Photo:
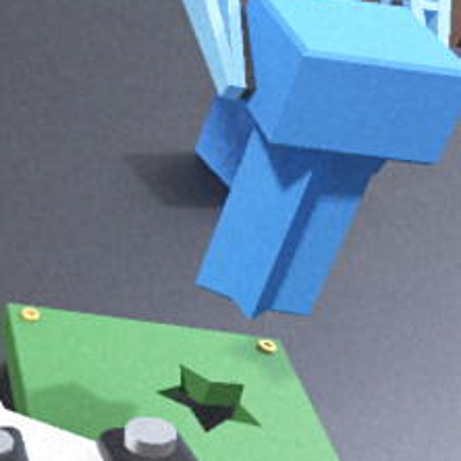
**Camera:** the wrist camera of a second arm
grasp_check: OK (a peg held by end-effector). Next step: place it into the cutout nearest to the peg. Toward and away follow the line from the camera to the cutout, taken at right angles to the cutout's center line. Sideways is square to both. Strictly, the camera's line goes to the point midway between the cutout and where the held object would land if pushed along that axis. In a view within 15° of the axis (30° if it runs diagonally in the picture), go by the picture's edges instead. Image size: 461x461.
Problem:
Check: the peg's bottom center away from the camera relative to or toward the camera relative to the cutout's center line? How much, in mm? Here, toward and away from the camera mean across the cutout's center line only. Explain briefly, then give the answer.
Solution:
Bottom at (250, 294), cutout at (209, 399)
Gap along the axis ≈ 30.0 mm
Pushed straight in, it lands at (206, 393)
Its miss has a component of 4.2 px away from the camera
Scale that way ≈ 2.28 px/mm
Offset = 4.2 / 2.28 = 1.8 mm
Answer: Away, 1.8 mm

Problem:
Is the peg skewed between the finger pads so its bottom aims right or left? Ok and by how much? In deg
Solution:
Right, 2°

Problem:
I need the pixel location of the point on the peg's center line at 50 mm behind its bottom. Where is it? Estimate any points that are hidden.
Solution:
(331, 98)

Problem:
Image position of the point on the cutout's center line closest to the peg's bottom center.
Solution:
(253, 299)
